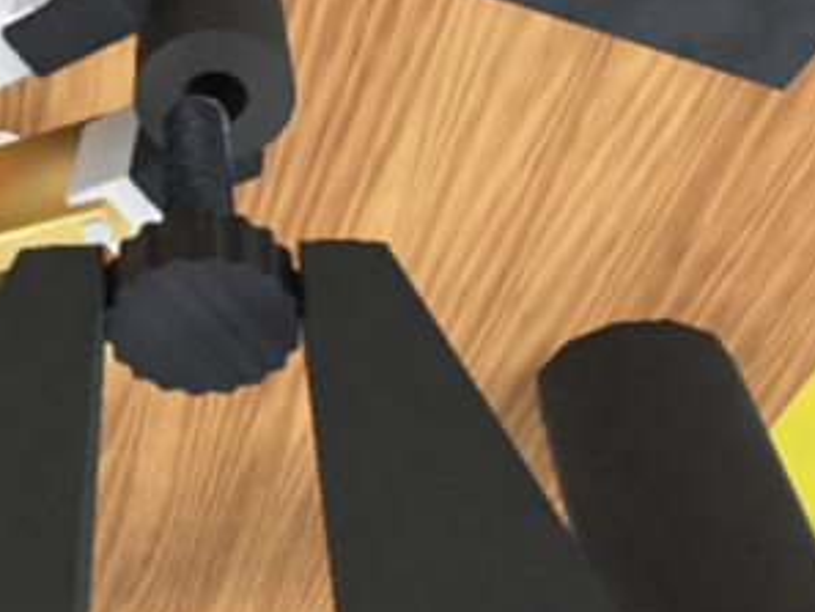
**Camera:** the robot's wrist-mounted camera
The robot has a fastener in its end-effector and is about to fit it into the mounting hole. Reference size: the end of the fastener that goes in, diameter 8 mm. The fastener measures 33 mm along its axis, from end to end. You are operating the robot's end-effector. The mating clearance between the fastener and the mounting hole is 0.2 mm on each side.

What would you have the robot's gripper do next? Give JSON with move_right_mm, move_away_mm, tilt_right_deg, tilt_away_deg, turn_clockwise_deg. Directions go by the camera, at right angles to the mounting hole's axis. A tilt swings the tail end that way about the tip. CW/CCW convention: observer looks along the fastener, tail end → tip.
{"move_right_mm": 2.5, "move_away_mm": 0.8, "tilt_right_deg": 0, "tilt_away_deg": 0, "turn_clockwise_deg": 0}
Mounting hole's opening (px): (214, 98)
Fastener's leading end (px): (195, 119)
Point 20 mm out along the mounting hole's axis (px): (220, 207)
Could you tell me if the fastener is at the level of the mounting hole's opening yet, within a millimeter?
No
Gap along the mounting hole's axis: 5.3 mm
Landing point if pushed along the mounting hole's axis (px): (194, 94)
